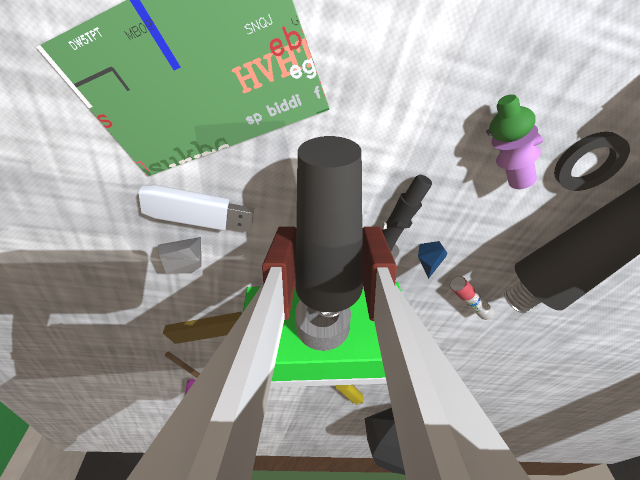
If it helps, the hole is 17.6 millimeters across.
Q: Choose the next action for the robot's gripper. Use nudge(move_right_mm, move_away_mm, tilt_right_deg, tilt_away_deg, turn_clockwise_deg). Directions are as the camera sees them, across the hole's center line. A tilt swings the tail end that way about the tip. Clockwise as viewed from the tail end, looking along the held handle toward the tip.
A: nudge(-3.3, -2.4, 0, 0, 0)
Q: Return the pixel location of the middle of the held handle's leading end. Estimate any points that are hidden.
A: (329, 305)
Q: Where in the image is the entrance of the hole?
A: (322, 312)
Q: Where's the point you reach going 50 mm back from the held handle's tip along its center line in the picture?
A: (329, 235)
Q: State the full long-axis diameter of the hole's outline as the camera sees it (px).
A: 33 px
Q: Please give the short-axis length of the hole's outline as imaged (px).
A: 28 px
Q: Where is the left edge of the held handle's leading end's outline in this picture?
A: (315, 305)
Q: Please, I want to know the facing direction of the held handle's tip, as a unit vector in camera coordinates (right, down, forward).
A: [0.01, 0.72, 0.69]
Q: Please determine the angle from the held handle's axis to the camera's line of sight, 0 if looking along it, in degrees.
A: 35 degrees
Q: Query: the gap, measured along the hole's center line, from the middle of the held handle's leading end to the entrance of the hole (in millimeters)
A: 3.2 mm
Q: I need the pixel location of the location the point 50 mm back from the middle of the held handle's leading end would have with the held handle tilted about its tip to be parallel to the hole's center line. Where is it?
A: (329, 235)
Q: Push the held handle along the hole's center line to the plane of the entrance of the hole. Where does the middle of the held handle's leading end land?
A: (329, 308)
